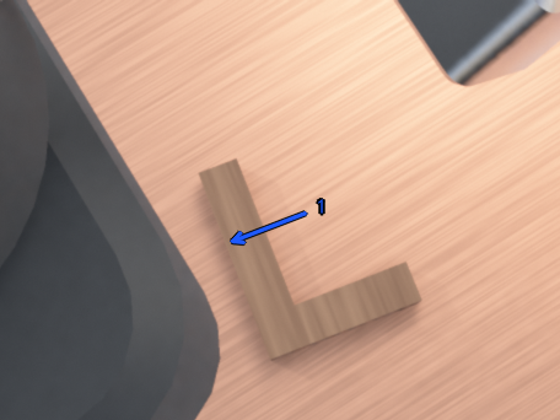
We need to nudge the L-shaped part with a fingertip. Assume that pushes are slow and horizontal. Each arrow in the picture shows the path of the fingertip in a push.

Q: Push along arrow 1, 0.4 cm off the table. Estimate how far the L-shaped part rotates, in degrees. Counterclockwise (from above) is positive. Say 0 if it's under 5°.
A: 22
